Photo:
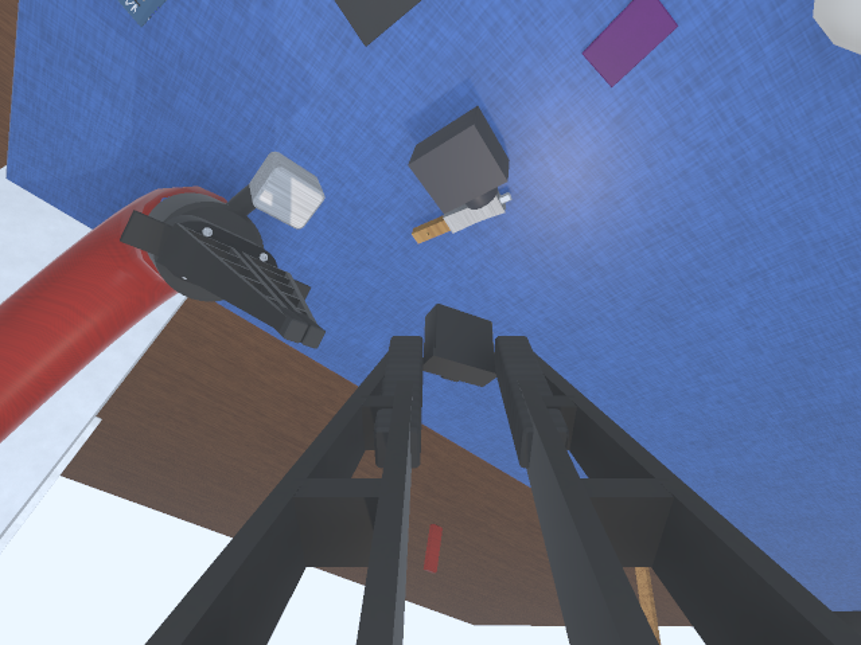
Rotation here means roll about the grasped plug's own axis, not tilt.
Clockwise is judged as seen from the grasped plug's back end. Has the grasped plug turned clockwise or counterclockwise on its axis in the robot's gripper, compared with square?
clockwise
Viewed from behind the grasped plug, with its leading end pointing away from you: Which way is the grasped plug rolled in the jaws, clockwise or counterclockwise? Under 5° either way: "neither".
clockwise
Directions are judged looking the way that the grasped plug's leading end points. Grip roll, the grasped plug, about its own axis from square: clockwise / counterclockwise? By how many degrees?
27° clockwise
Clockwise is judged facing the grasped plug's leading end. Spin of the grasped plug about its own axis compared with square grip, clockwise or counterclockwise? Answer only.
counterclockwise
